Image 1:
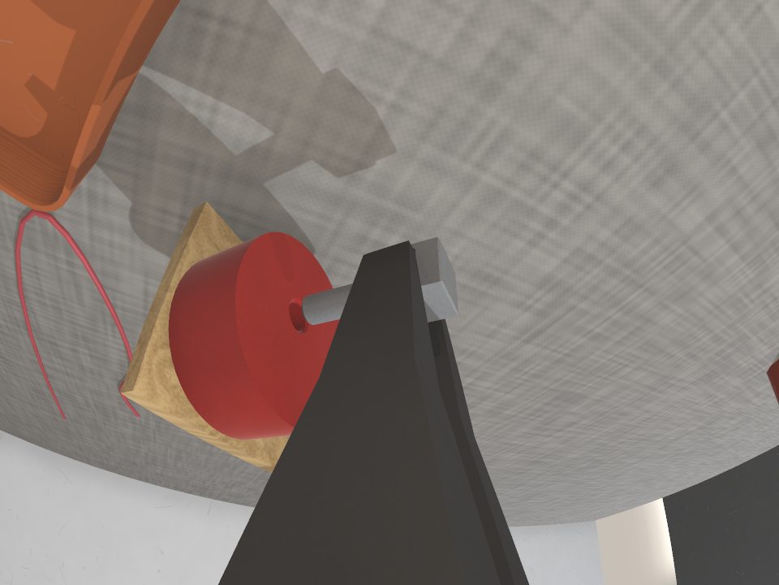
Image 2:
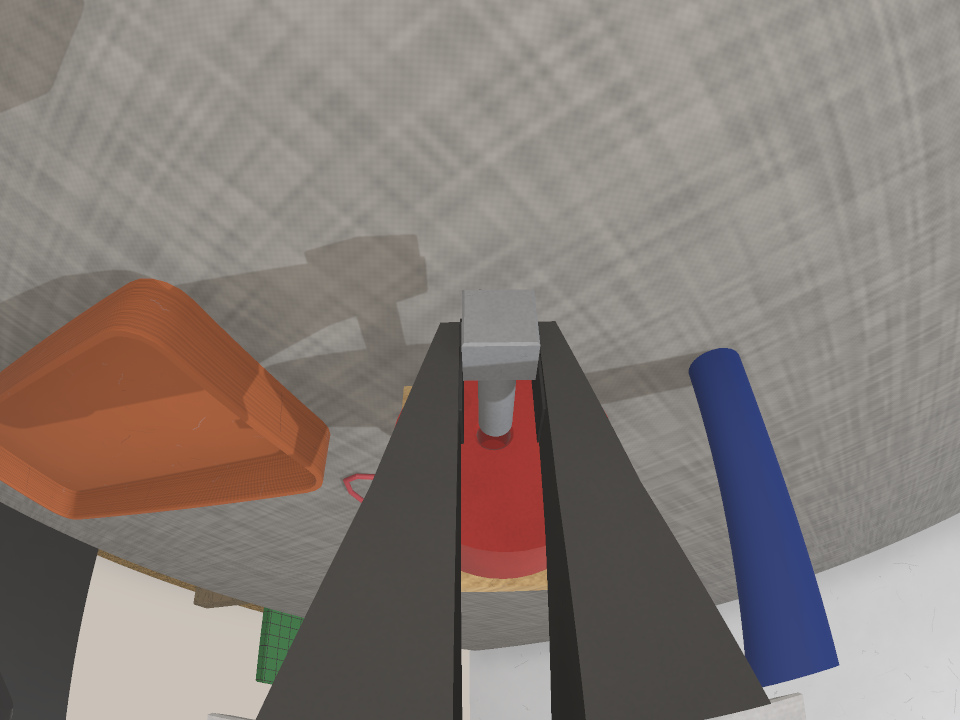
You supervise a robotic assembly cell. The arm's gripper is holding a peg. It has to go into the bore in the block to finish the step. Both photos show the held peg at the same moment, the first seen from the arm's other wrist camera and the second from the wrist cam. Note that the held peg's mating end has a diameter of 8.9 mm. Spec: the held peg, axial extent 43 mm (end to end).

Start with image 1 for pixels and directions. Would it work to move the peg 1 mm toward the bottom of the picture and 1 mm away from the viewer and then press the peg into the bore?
No. That move goes the wrong way. Move the peg 1 mm toward the bottom of the picture and 1 mm toward the viewer. Then slide it straight in.
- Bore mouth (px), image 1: [299, 315]
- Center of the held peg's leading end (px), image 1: [307, 310]
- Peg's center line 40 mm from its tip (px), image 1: [437, 279]
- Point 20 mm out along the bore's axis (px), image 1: [359, 298]
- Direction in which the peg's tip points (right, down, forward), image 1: [-0.92, 0.22, 0.33]
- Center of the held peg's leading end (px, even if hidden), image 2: [495, 423]
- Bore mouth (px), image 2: [493, 432]
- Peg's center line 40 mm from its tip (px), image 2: [499, 325]
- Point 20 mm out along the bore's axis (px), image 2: [495, 389]
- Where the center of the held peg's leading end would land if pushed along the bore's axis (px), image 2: [495, 428]
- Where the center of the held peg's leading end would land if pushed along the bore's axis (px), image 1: [300, 312]
